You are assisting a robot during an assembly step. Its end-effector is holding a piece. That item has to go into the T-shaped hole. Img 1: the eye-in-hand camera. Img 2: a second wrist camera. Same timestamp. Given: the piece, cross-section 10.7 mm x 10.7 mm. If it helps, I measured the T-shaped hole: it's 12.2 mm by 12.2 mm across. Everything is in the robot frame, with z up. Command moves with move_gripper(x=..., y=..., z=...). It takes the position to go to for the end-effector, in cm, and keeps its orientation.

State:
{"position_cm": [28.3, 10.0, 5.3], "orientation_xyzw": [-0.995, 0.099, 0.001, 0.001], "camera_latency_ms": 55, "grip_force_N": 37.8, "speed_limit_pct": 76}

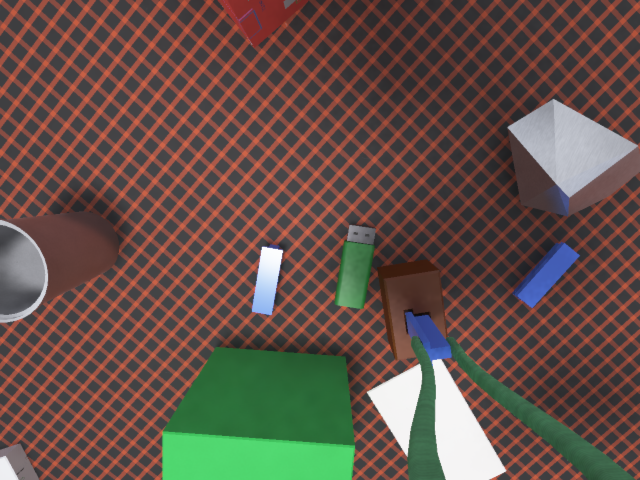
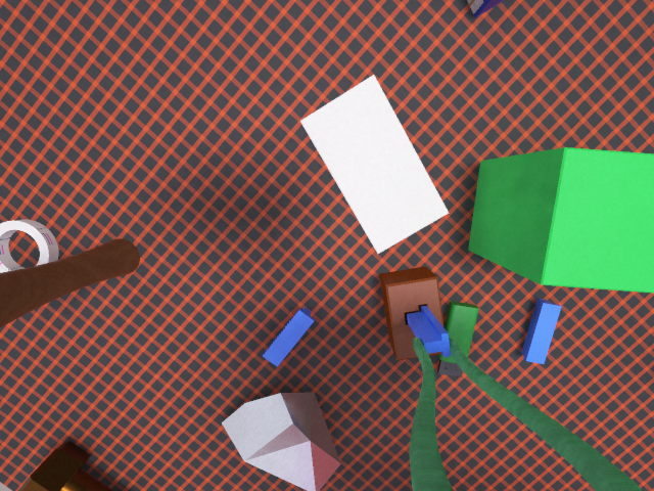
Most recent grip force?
37.8 N
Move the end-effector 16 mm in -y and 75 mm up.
move_gripper(x=28.3, y=8.4, z=12.8)
